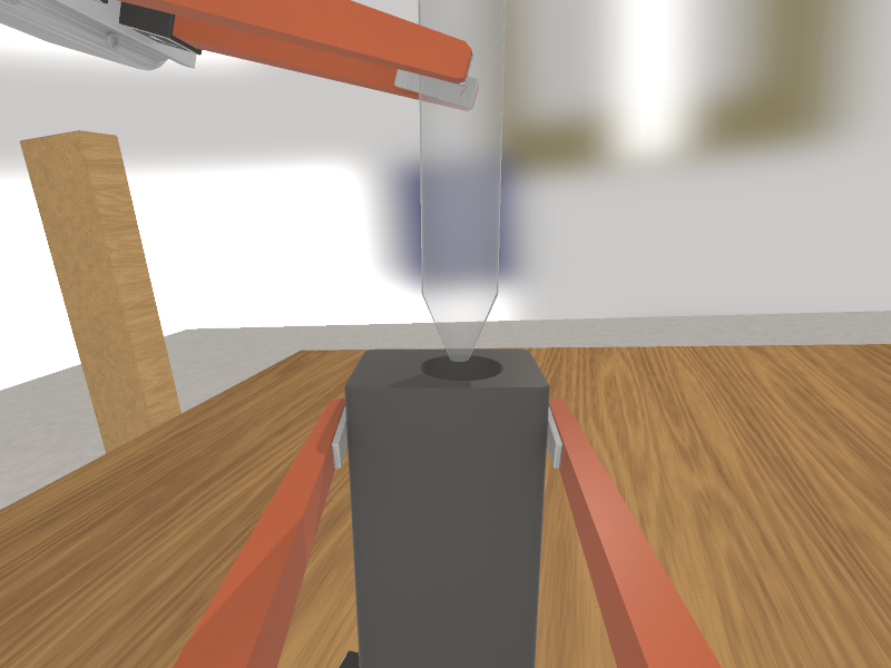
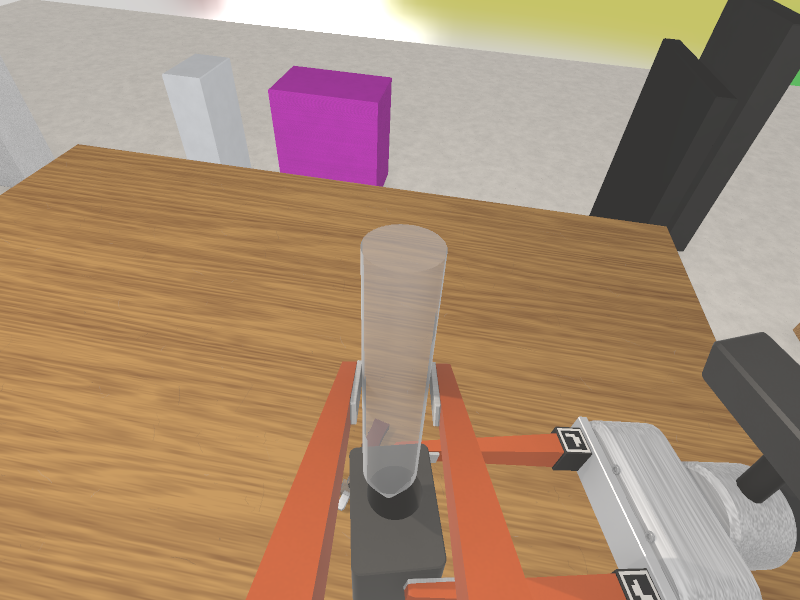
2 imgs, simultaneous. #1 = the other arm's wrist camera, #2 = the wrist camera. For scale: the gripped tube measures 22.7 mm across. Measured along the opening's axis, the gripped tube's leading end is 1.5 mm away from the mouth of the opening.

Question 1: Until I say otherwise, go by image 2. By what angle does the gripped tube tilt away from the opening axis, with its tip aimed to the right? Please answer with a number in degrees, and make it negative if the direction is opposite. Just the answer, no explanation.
0
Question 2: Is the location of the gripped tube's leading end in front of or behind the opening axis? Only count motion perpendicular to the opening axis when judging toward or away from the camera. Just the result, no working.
in front
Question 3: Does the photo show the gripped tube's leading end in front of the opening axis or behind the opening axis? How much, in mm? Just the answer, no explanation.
in front, 1.0 mm
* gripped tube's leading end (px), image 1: [459, 359]
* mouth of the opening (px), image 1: [461, 366]
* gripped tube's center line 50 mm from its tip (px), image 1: [460, 190]
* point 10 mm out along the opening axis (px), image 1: [461, 334]
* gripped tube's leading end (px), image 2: [388, 491]
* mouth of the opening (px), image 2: [394, 491]
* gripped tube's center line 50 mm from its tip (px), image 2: [392, 425]
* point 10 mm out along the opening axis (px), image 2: [395, 480]
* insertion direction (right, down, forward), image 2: [-0.05, 0.77, 0.64]
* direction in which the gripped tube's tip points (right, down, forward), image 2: [-0.05, 0.77, 0.64]
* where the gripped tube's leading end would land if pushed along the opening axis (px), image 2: [388, 493]
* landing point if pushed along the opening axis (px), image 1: [459, 364]
